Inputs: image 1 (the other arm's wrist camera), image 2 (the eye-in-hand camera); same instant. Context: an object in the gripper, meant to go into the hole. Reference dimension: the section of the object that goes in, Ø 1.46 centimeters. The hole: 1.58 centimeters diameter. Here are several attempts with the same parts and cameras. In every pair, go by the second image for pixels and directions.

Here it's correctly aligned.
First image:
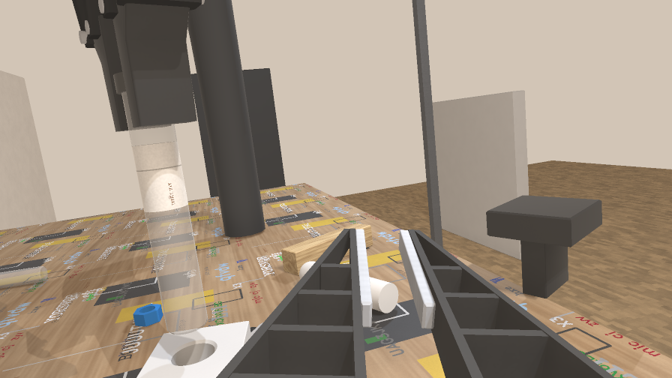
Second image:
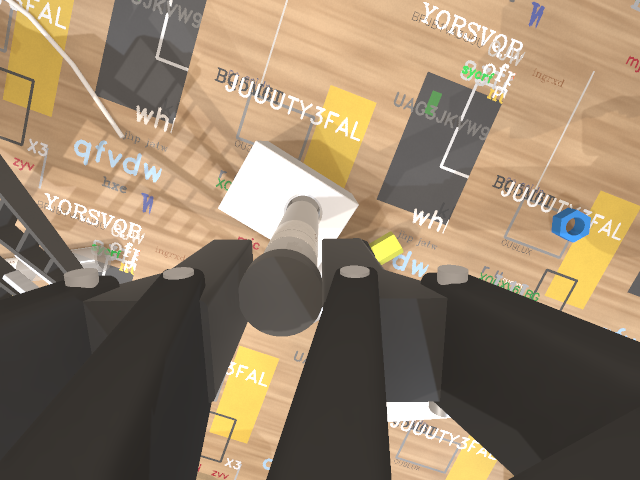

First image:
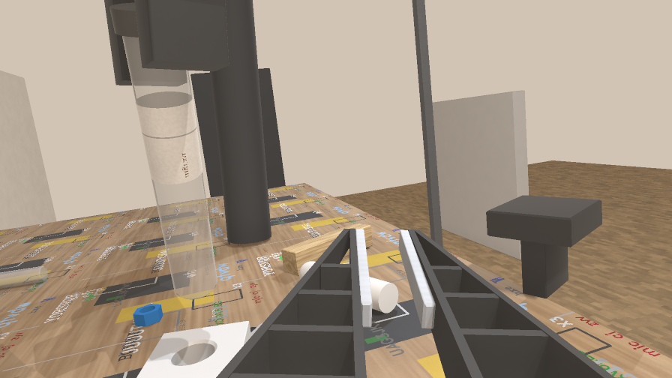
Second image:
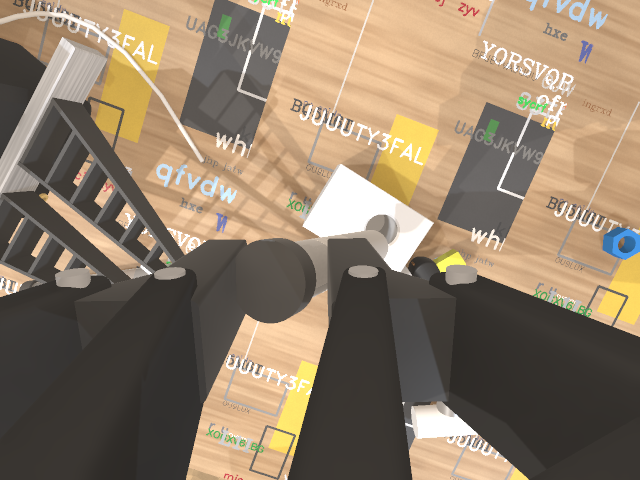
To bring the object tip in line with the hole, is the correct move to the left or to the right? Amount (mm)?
8 mm right
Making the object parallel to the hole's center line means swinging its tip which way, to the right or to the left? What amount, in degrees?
21.0° left
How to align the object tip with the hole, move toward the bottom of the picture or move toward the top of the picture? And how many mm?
3 mm up

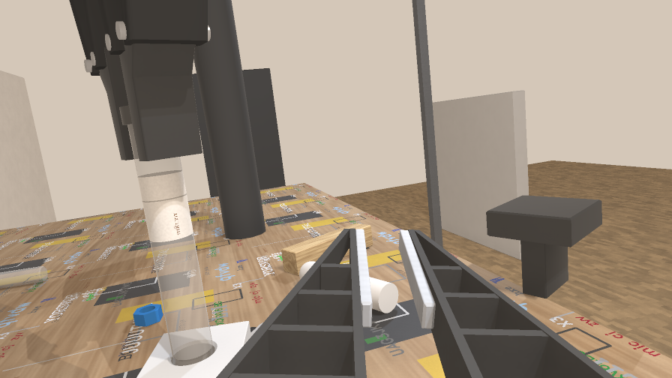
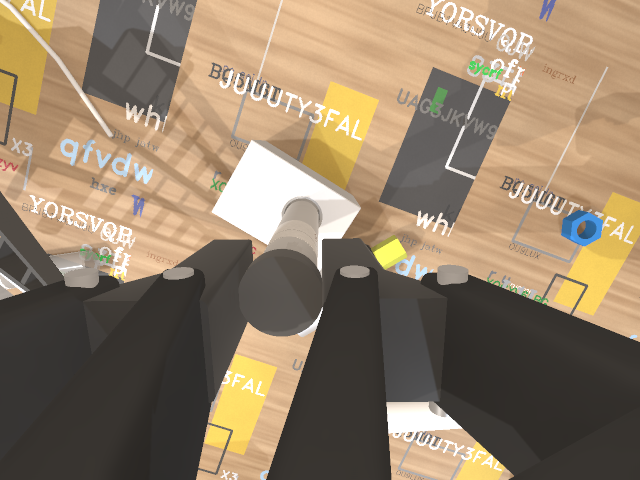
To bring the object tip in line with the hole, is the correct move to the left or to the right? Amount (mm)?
0 mm
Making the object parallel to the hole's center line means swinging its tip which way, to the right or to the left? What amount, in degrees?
0.3° left
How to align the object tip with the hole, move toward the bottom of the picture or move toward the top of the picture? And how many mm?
0 mm

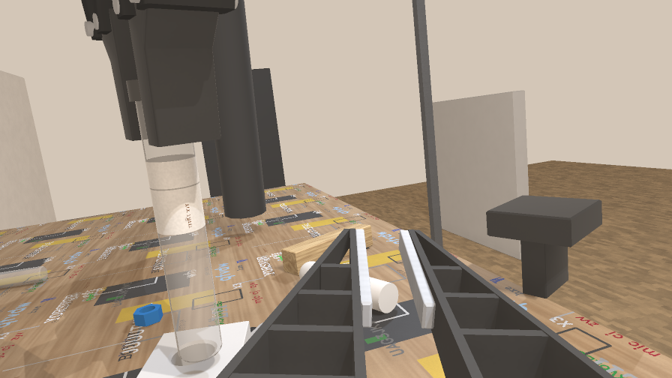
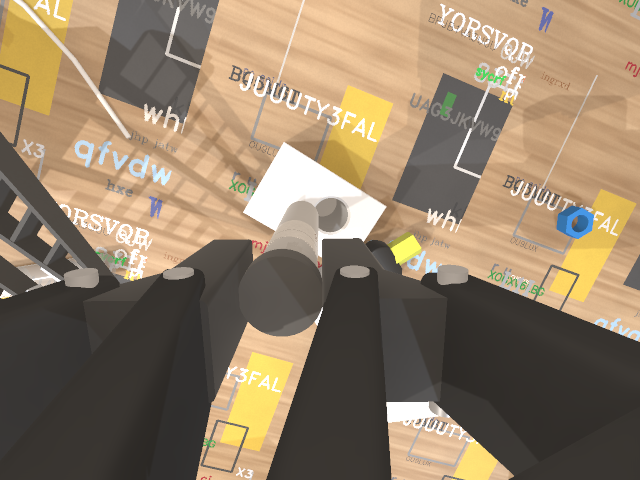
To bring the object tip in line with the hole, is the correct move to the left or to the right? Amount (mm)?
13 mm right
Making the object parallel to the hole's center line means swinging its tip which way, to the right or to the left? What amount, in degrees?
5.2° left
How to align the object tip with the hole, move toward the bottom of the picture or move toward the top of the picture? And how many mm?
1 mm down

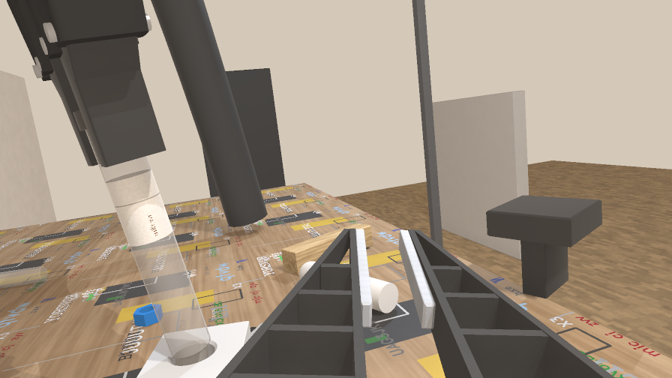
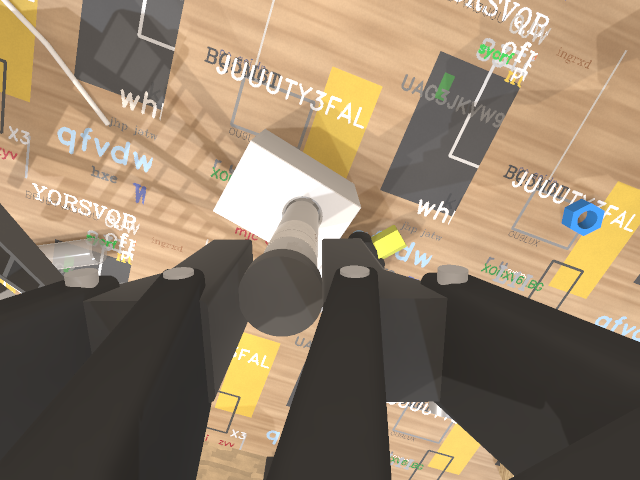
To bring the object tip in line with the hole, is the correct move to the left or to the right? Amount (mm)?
0 mm
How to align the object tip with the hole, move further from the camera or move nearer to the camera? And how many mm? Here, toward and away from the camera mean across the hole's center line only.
0 mm
